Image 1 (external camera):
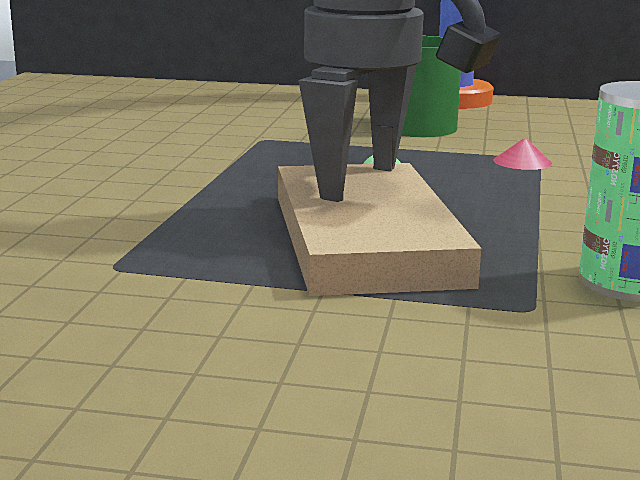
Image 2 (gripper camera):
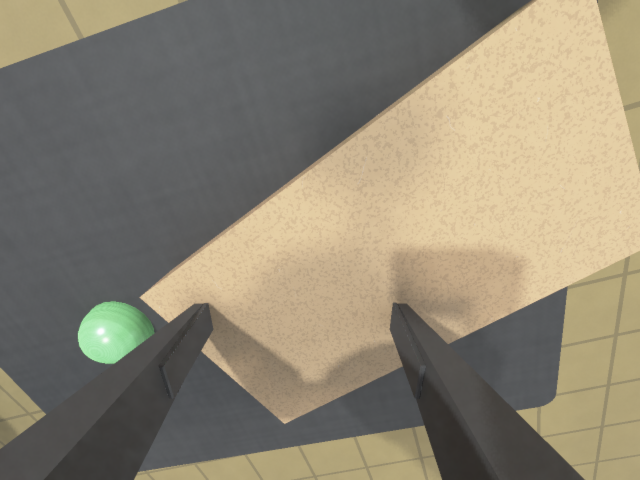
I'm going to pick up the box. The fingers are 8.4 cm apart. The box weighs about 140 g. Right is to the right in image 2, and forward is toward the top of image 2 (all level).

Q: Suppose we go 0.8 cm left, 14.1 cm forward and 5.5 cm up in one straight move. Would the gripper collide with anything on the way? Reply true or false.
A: false
